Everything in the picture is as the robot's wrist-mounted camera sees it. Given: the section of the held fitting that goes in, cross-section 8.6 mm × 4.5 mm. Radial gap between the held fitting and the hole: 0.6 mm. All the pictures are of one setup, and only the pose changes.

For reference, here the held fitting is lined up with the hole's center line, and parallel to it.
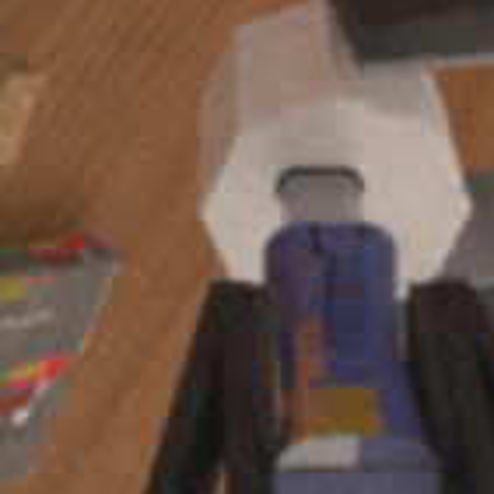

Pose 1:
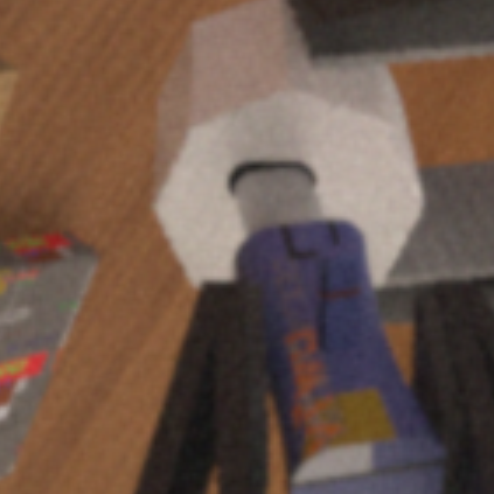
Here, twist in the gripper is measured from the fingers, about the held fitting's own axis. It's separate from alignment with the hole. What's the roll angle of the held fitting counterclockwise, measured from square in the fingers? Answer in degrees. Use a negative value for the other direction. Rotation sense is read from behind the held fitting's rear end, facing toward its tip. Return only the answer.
0
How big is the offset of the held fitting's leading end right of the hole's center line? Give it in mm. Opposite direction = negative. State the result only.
0
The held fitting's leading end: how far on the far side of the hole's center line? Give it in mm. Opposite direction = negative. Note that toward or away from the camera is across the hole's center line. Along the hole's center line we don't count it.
0
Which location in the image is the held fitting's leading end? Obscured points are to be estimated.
[272, 185]
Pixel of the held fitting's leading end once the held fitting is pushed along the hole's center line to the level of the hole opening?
[271, 180]
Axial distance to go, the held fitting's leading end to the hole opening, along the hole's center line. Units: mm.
1 mm

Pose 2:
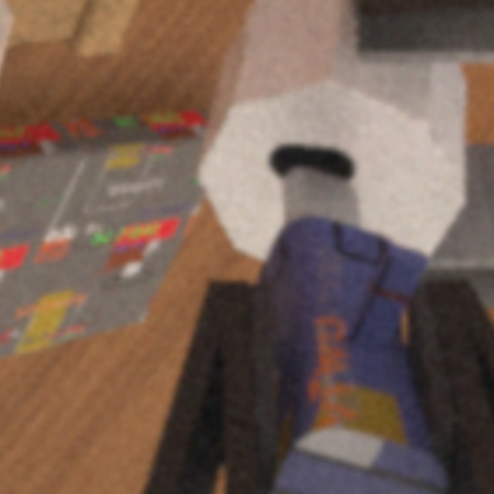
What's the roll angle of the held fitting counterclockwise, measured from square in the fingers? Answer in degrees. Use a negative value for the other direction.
-20
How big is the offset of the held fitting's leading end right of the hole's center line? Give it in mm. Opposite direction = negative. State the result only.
1
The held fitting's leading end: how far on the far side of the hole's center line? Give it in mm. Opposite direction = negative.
1
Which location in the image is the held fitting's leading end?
[319, 189]
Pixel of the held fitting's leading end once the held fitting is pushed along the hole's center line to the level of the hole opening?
[321, 171]
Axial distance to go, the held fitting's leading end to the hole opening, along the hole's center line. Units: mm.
3 mm

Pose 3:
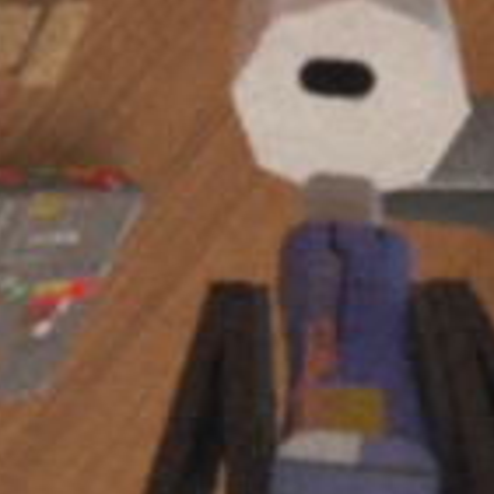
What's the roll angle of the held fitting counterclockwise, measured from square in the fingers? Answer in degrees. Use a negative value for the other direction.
-4
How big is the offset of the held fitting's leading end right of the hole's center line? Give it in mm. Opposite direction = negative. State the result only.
0
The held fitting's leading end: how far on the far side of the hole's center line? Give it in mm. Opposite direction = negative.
0
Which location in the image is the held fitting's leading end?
[340, 190]
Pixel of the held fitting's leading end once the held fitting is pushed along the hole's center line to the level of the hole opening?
[336, 78]
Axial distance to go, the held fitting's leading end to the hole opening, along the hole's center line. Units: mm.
22 mm

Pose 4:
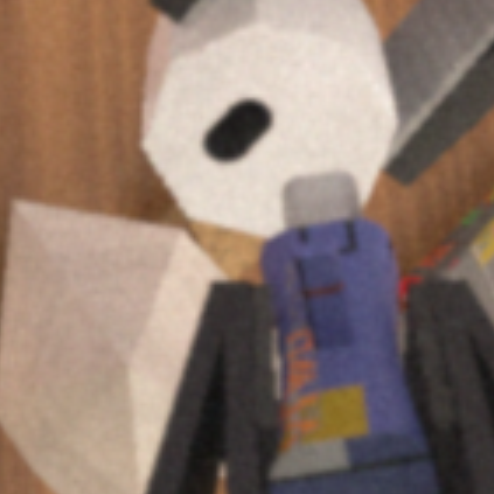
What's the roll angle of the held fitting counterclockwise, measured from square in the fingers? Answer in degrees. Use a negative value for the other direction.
11
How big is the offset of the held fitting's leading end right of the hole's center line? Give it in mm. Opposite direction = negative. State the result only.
9
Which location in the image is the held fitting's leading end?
[319, 189]
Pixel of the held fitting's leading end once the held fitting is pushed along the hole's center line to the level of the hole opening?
[312, 130]
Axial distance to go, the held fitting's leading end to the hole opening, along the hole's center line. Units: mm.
11 mm

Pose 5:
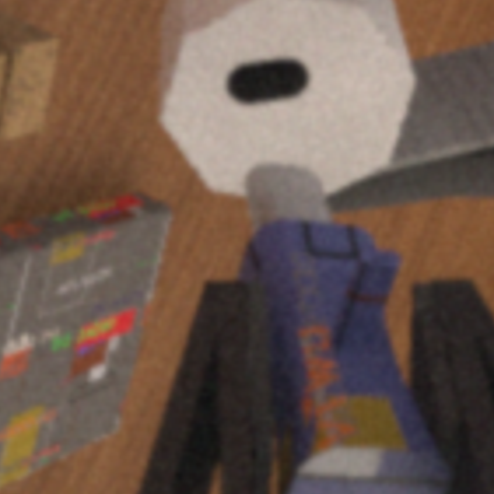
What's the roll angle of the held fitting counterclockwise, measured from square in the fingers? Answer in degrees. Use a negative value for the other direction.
-14
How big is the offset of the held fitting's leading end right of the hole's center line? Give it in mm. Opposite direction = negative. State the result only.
0
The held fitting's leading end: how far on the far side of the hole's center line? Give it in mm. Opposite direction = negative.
5
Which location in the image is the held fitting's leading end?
[281, 180]
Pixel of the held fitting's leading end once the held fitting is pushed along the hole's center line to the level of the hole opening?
[274, 117]
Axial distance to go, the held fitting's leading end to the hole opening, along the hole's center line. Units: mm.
11 mm

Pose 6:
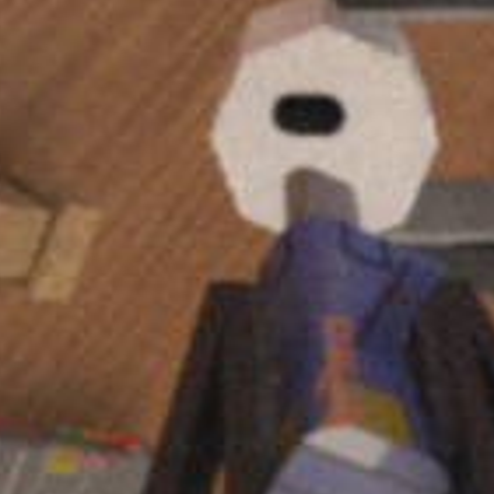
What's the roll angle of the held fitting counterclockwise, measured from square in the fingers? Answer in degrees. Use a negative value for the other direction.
-27
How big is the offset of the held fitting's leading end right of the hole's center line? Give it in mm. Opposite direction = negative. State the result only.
1
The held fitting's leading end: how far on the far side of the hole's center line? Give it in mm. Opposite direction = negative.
-2
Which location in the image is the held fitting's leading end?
[319, 189]
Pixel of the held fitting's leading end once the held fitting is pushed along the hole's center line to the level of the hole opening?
[319, 99]
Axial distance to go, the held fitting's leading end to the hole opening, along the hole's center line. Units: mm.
30 mm

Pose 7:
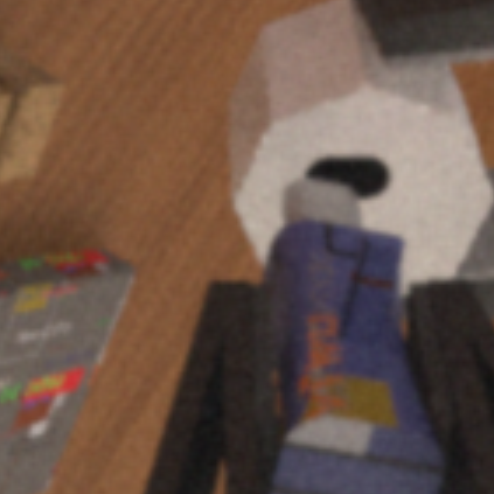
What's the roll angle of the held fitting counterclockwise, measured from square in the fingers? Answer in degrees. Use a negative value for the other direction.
-12
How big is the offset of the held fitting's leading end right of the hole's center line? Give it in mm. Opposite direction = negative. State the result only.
-3
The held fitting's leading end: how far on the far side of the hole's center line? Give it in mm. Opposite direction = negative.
-2
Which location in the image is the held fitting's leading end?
[320, 198]
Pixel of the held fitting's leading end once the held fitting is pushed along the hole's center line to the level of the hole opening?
[316, 169]
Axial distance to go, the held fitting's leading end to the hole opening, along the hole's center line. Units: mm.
5 mm
